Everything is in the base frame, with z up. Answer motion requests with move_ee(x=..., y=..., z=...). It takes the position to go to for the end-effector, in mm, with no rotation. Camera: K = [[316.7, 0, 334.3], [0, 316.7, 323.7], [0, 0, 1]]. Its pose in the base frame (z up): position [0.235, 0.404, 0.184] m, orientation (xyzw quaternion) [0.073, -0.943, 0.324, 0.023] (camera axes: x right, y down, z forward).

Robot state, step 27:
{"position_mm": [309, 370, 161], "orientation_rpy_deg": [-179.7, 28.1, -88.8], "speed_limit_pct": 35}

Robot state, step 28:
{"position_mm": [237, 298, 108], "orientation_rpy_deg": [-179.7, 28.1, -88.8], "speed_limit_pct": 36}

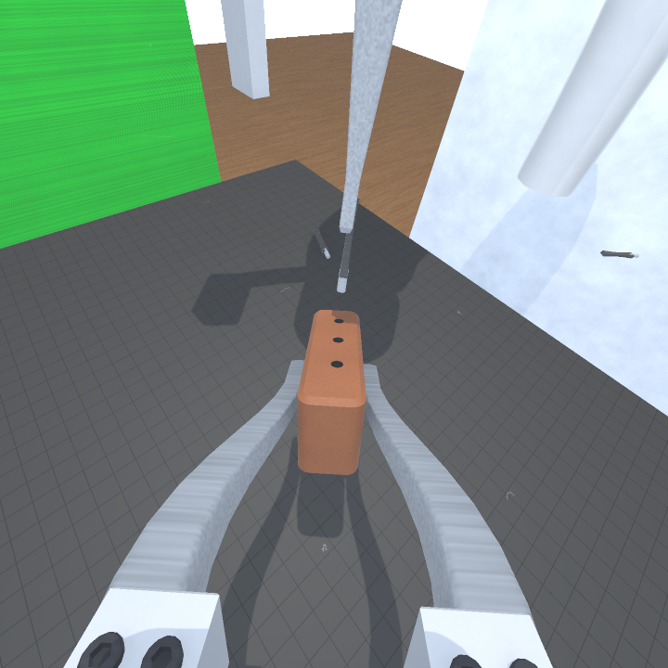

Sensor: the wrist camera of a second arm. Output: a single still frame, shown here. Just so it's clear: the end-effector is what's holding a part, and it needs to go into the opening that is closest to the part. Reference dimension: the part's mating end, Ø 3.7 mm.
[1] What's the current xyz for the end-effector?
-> [237, 298, 108]

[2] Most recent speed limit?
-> 36%

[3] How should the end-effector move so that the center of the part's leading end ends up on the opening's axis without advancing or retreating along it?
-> move_ee(x=237, y=298, z=108)
